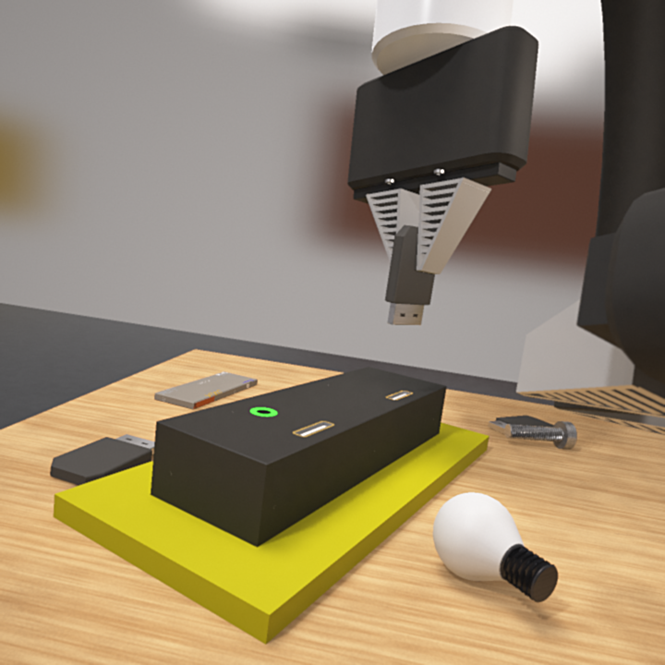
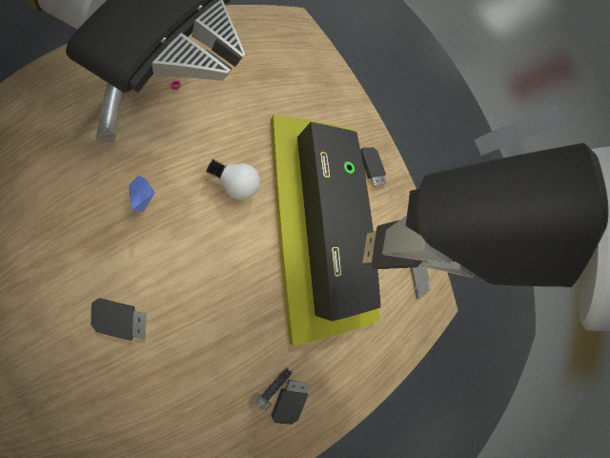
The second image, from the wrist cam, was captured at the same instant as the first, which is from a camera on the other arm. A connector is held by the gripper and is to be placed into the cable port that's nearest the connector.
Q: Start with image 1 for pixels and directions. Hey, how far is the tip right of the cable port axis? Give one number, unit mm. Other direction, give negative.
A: -3
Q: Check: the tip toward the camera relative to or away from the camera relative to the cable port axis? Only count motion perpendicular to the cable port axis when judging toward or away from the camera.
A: Toward
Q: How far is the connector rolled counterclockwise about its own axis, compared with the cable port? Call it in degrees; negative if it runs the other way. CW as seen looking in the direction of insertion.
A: -20
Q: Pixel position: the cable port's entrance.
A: (399, 395)
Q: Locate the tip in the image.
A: (404, 324)
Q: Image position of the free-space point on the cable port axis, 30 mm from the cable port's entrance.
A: (407, 342)
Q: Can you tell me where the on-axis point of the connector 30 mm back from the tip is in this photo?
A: (413, 268)
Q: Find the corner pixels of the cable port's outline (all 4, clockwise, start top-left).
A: (386, 397), (404, 390), (411, 393), (394, 399)
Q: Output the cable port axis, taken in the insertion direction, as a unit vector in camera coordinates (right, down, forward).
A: [-0.13, 0.98, 0.15]
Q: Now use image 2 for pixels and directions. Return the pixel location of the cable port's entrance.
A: (336, 261)
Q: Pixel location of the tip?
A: (367, 248)
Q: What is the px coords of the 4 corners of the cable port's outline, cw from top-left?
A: (332, 248), (337, 247), (340, 274), (335, 275)
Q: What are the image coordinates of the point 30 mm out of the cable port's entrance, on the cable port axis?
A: (358, 259)
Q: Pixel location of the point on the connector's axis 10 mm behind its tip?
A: (376, 247)
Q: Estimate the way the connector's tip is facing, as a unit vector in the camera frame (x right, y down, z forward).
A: [-0.42, 0.16, 0.89]
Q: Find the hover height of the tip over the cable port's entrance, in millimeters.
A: 40 mm
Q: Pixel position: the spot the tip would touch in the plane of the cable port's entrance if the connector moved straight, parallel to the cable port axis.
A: (336, 253)
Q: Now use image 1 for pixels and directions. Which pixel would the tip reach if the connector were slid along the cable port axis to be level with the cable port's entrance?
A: (393, 397)
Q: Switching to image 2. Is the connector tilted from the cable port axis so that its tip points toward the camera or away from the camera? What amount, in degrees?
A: Away, 1°
